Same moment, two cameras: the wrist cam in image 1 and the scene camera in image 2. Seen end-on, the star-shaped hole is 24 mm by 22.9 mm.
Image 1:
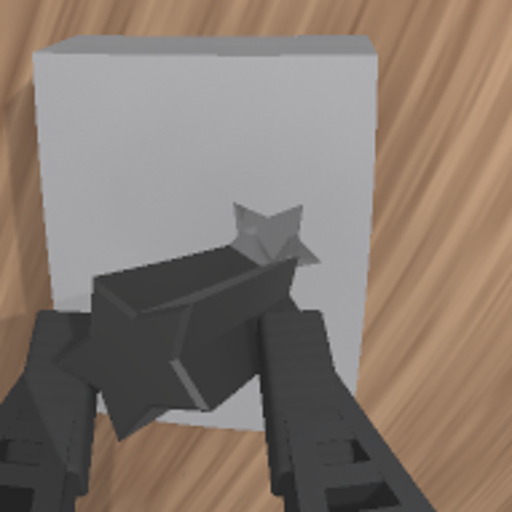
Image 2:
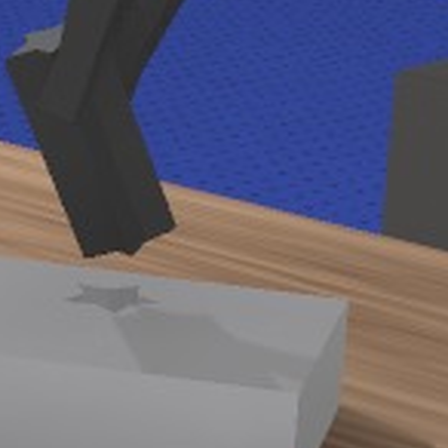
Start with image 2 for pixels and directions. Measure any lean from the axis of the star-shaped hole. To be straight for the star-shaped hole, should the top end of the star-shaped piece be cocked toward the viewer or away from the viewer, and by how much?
Away from the viewer, 9°

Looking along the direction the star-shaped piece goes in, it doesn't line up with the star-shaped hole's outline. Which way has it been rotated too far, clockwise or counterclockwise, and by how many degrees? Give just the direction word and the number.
clockwise 3

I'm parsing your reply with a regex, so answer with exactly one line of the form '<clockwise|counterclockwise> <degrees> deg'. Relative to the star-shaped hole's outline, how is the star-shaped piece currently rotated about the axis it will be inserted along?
clockwise 3 deg

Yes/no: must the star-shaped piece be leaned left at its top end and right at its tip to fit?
no

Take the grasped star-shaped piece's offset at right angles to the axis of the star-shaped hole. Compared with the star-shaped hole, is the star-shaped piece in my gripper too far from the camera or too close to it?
It's too close to the camera.

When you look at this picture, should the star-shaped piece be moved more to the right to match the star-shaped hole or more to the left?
left
